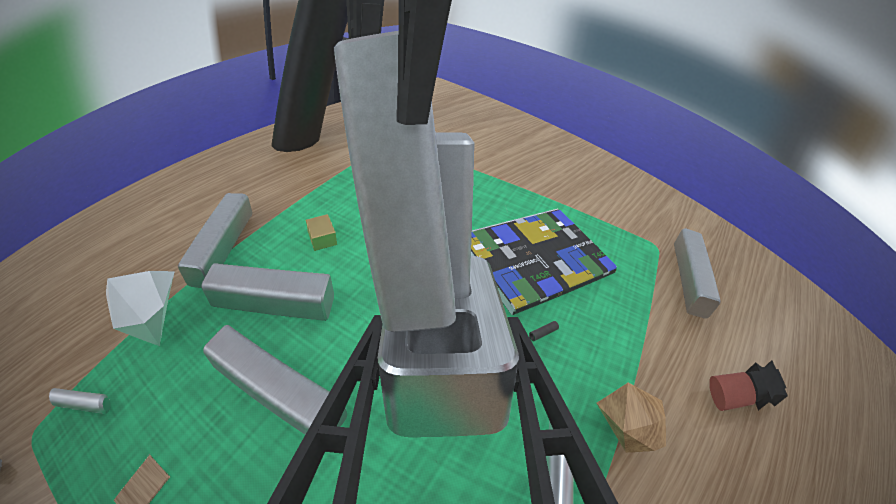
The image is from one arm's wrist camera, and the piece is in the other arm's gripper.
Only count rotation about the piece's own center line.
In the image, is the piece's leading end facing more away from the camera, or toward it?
away

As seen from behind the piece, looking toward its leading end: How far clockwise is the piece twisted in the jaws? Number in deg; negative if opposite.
29
